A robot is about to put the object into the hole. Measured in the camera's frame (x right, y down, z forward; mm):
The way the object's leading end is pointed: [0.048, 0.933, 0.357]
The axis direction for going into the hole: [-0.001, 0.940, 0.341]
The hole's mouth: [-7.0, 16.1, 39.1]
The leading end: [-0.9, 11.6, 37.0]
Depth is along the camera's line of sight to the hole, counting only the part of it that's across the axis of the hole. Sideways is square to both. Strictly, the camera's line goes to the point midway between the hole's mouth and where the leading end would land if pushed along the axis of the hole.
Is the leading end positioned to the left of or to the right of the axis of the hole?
Right

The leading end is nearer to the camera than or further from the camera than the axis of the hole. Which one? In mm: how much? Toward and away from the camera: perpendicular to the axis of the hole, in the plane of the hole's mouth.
1.2 mm nearer

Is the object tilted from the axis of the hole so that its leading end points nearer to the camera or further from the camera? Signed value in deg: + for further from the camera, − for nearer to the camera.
1

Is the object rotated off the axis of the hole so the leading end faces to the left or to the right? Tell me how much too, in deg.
3° right
